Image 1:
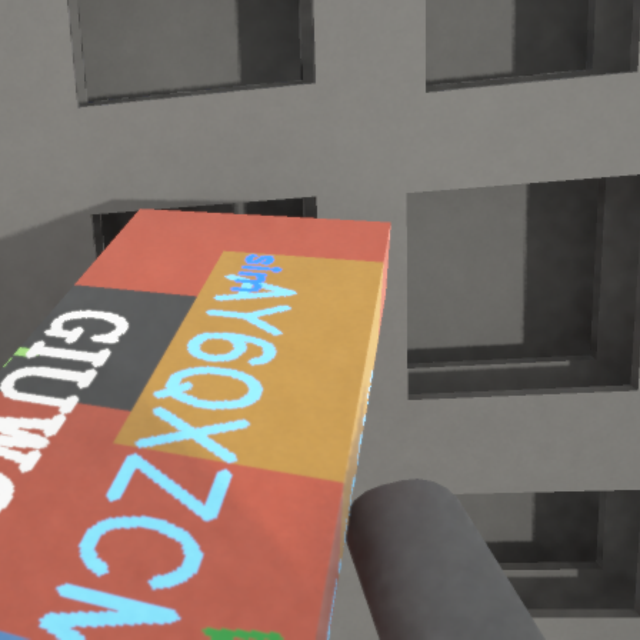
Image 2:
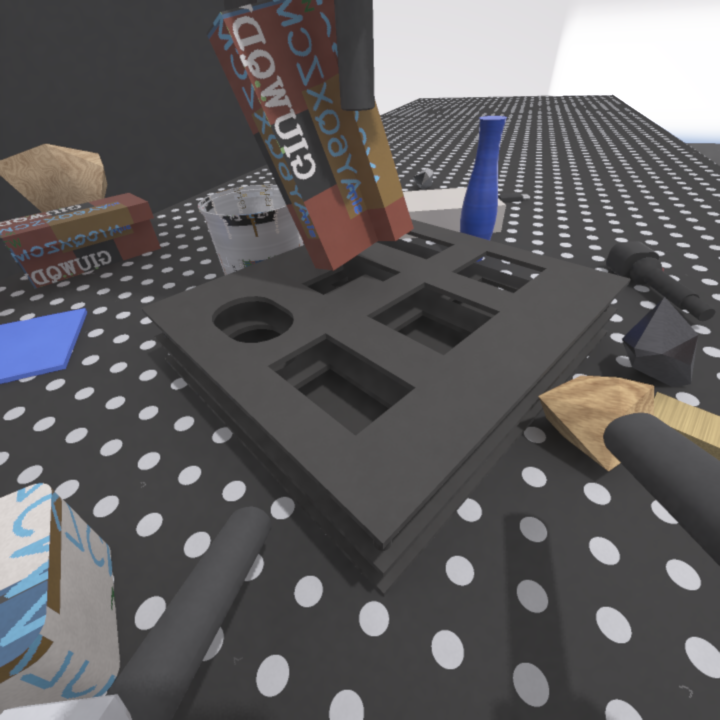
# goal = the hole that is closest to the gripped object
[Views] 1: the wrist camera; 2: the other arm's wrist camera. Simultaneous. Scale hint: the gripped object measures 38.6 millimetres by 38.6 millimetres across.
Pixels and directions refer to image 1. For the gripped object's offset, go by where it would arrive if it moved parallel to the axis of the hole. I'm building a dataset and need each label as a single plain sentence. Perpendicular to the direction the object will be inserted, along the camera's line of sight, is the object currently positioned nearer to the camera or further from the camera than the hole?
It is positioned nearer to the camera.
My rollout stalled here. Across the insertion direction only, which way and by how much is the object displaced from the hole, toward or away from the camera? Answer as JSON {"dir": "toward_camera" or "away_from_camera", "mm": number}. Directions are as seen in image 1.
{"dir": "toward_camera", "mm": 1.0}
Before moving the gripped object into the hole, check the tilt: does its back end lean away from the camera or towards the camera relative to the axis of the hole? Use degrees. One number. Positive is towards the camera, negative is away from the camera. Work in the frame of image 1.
-8
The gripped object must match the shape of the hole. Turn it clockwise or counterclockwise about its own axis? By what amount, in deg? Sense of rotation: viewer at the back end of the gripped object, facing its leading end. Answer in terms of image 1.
Counterclockwise, 3°
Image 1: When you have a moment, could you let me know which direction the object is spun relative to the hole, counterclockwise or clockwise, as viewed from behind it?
Clockwise
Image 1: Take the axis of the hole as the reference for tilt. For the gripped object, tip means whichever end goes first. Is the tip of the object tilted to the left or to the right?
The tip is tilted to the right.
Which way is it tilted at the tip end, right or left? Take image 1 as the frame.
right
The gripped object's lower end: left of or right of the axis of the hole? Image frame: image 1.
Right
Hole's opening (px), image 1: (208, 311)
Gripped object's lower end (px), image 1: (257, 323)
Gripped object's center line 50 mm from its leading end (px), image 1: (175, 522)
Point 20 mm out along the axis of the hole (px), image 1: (212, 348)
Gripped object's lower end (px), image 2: (356, 248)
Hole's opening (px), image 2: (343, 274)
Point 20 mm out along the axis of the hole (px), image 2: (340, 234)
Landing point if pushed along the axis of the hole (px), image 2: (357, 277)
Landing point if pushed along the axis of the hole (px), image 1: (250, 298)
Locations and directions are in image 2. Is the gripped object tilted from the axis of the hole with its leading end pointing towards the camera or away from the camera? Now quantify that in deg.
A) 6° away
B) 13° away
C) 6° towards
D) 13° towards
C
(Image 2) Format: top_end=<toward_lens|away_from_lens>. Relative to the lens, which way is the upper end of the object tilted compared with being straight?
top_end=away_from_lens
